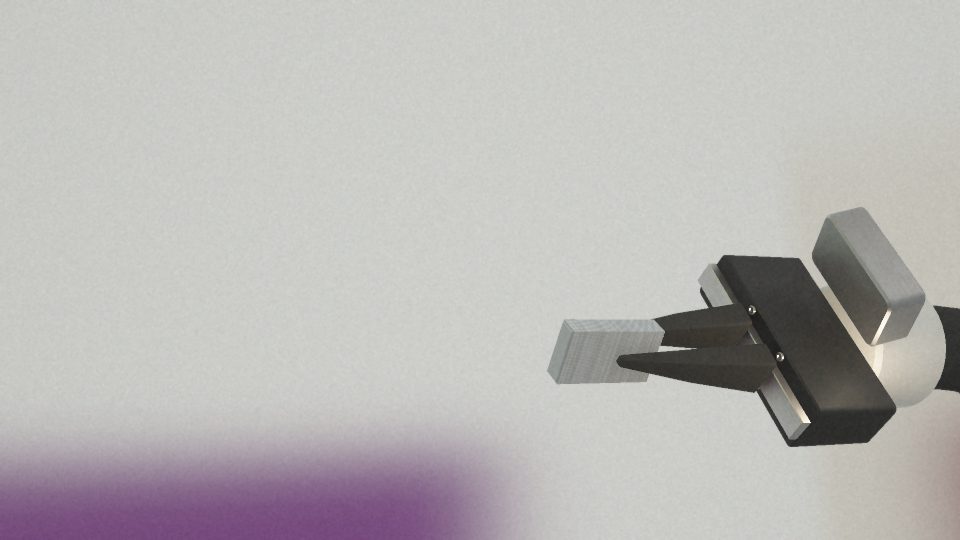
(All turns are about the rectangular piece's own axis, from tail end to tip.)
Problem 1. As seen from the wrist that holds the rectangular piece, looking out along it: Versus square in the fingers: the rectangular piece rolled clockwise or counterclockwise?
clockwise
